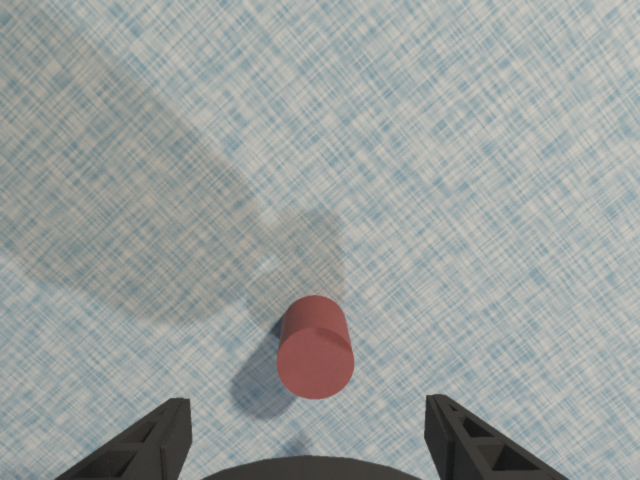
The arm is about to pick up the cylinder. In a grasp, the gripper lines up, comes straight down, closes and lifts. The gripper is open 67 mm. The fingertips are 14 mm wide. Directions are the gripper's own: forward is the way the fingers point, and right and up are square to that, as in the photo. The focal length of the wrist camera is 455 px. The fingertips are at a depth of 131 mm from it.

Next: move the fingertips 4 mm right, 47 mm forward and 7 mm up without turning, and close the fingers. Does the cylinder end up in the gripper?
Yes

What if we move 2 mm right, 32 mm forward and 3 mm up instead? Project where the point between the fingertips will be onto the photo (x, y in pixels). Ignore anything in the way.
(313, 358)
